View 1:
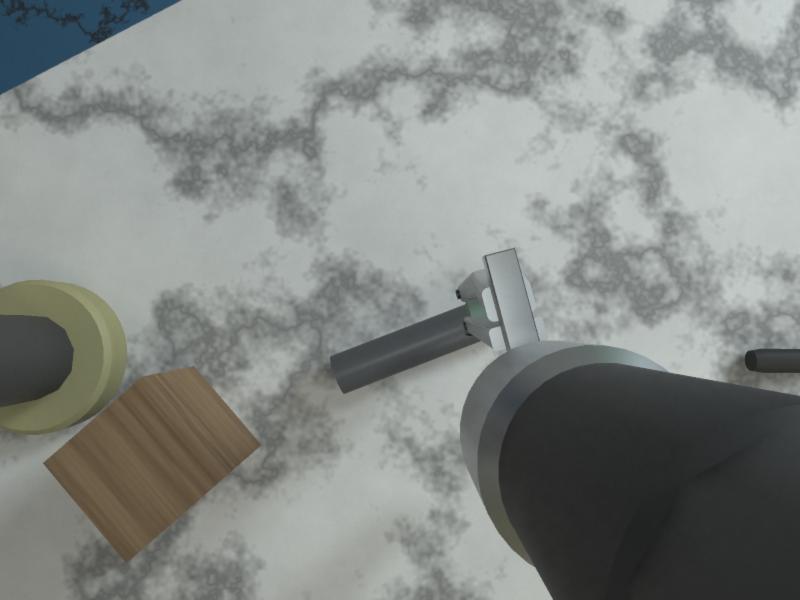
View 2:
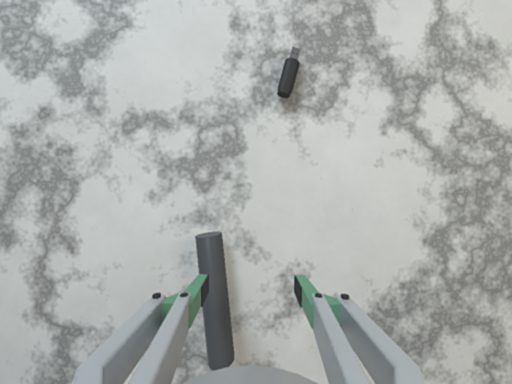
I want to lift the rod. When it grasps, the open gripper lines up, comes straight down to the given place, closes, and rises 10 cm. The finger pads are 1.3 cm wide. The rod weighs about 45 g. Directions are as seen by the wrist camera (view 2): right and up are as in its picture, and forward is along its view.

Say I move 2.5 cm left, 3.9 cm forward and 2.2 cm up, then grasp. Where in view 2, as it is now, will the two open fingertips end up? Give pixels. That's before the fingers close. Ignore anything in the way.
(191, 241) and (259, 241)

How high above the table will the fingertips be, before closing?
0.5 cm

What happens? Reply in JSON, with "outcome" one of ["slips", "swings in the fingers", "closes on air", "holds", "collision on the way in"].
{"outcome": "holds"}

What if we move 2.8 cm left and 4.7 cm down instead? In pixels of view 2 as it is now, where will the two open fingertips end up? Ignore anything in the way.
(170, 347) and (256, 347)

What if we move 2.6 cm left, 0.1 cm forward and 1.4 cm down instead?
(174, 301) and (259, 301)

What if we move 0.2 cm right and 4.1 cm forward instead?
(221, 263) and (288, 264)

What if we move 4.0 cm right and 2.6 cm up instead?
(262, 247) and (347, 248)
